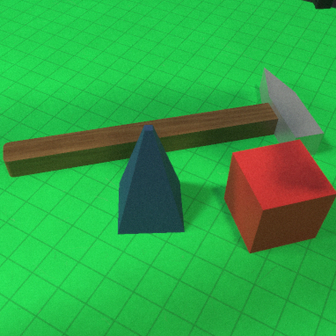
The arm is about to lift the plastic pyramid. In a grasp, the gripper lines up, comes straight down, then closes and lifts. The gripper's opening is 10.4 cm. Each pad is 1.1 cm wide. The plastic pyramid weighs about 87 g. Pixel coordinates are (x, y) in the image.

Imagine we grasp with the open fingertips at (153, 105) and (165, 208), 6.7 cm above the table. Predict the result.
It's held firmly, and lifts cleanly.
